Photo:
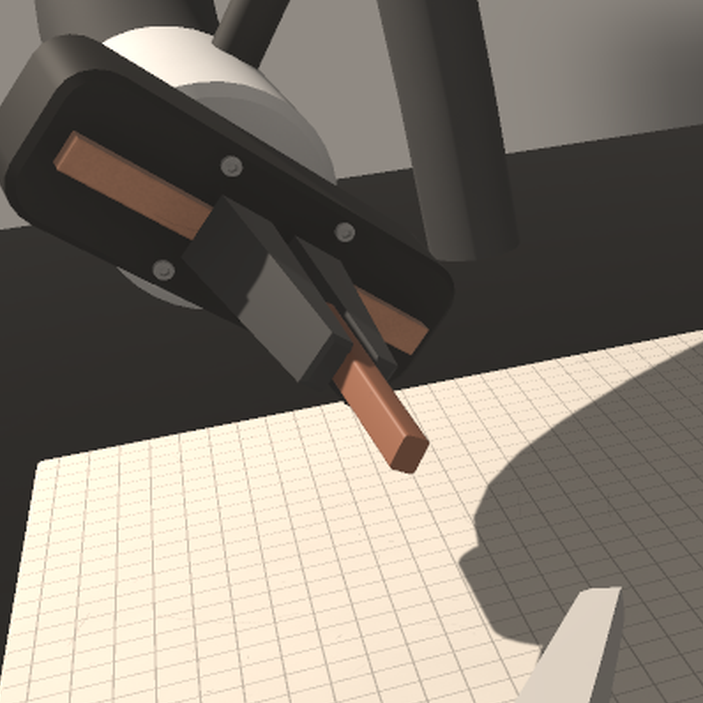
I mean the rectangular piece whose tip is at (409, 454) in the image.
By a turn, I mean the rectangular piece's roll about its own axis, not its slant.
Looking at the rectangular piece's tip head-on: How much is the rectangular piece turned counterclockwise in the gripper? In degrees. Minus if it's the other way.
10

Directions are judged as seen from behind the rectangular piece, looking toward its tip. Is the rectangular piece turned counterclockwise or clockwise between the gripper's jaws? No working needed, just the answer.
Clockwise

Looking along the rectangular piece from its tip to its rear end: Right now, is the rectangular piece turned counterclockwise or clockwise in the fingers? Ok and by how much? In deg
Counterclockwise, 10°

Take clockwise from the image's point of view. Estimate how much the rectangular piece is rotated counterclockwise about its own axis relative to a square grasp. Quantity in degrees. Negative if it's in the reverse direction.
10
